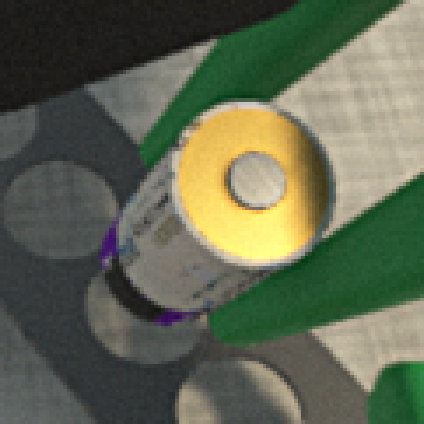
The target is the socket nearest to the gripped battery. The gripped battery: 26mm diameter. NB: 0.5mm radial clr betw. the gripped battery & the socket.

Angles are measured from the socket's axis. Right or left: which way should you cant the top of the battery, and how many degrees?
Left, 10 degrees
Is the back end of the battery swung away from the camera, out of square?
No
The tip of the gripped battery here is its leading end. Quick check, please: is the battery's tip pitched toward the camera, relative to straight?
No
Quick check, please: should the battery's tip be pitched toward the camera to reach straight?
Yes
